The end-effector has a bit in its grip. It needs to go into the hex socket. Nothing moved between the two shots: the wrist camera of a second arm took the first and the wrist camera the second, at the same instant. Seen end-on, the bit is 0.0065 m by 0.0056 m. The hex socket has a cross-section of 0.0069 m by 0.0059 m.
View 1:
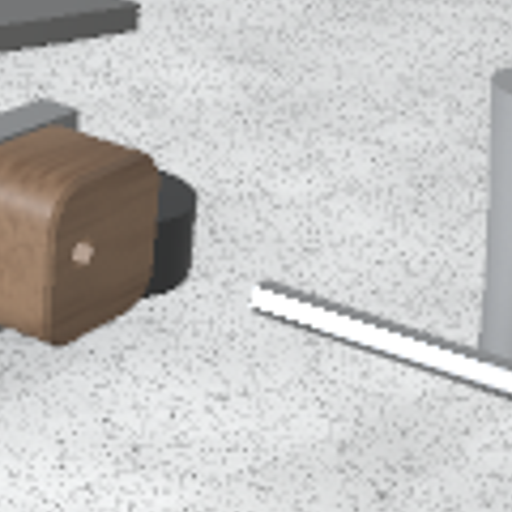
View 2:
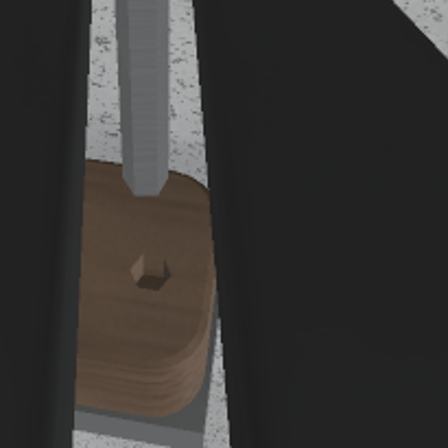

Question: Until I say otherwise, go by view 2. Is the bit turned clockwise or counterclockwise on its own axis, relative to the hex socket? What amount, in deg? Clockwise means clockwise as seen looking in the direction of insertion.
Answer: counterclockwise, 10°
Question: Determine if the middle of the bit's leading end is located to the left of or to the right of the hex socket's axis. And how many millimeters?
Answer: 0 mm
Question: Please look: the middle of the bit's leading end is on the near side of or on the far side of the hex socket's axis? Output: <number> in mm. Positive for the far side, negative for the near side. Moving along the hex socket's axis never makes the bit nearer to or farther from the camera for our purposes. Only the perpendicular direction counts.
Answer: -4
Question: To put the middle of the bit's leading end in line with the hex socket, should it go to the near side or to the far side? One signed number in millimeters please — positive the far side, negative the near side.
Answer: +4
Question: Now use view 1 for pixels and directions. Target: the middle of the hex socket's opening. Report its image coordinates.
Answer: (82, 252)
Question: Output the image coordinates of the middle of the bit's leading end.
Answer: (257, 295)
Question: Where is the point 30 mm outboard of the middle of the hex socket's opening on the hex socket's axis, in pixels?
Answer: (215, 299)
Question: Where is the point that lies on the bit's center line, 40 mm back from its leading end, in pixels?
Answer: (458, 362)
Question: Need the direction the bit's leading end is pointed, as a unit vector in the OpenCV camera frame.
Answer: [-0.80, -0.22, 0.56]
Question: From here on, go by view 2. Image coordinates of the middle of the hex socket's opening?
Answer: (150, 272)
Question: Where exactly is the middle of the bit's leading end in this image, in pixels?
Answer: (145, 178)
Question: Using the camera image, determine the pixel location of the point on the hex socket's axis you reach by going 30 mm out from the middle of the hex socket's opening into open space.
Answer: (149, 185)
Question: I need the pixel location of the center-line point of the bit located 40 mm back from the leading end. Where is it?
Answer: (142, 18)
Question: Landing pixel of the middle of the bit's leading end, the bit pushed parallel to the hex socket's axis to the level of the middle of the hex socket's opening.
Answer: (148, 293)
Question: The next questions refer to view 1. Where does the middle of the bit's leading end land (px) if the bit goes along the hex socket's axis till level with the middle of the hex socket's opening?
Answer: (83, 235)
